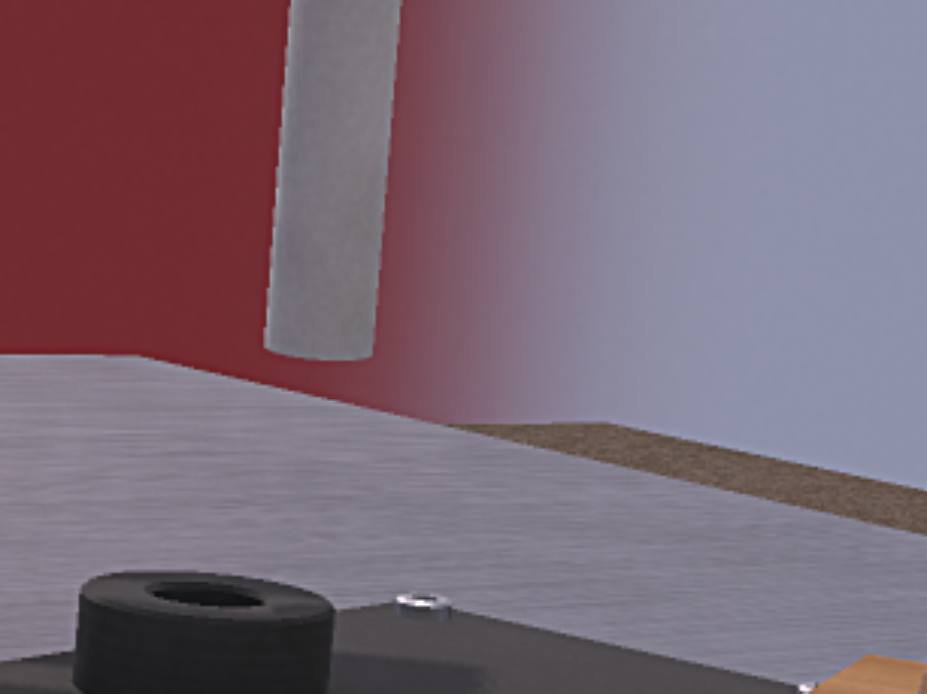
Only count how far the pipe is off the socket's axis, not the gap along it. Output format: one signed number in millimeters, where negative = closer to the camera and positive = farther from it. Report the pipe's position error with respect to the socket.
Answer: -6.7
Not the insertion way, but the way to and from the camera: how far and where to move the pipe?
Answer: 6.7 mm farther from the camera
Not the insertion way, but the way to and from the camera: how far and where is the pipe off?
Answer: 6.7 mm too close to the camera
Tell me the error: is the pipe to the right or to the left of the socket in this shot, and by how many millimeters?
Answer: To the right, 6.9 millimeters
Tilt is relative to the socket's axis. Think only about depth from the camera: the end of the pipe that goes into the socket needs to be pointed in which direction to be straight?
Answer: Toward the camera
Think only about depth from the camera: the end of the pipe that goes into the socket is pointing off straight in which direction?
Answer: Away from the camera
